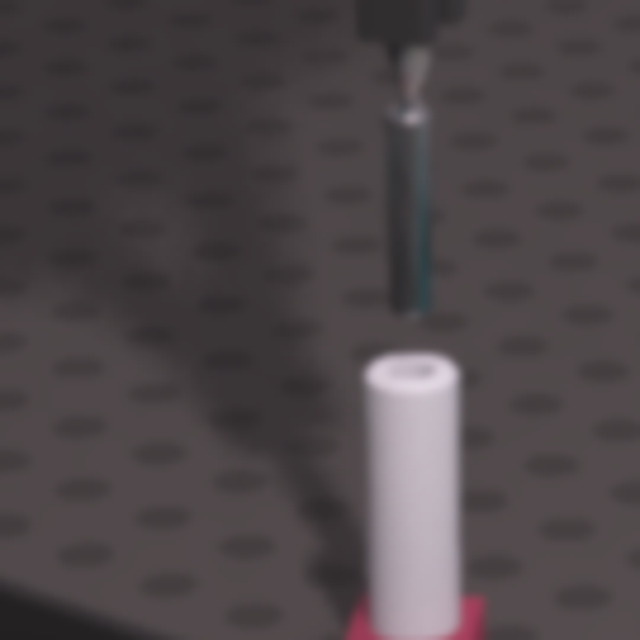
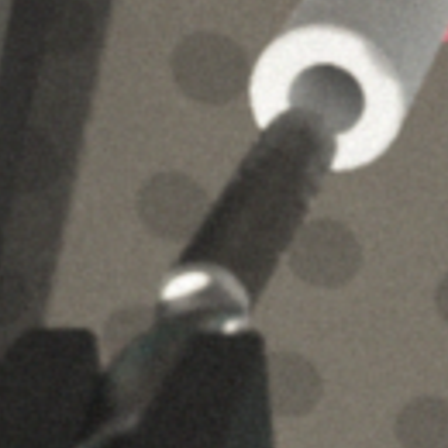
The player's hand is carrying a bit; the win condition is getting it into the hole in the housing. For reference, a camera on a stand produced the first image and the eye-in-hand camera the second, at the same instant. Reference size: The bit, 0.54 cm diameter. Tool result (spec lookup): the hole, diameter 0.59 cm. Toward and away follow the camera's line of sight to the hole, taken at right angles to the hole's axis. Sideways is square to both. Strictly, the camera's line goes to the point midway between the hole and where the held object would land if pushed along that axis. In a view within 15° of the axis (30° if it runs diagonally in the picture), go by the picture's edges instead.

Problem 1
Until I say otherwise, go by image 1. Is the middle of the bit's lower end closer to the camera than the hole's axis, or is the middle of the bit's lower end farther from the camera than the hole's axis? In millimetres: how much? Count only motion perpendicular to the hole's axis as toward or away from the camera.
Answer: 0.0 mm
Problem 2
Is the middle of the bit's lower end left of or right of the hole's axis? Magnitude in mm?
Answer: 0.0 mm
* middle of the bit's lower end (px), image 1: (410, 311)
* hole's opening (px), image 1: (411, 370)
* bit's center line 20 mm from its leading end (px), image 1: (408, 157)
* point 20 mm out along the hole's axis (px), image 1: (409, 218)
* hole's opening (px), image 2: (326, 99)
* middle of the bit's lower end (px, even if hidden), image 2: (301, 140)
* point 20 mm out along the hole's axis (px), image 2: (259, 211)
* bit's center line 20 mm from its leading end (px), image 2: (227, 264)
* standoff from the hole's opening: 7.9 mm
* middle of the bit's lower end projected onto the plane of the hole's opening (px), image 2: (326, 99)
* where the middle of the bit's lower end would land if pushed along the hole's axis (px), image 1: (411, 370)
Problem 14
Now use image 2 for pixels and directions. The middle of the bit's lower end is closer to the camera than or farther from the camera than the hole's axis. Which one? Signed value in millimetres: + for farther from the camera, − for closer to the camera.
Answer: 0.0
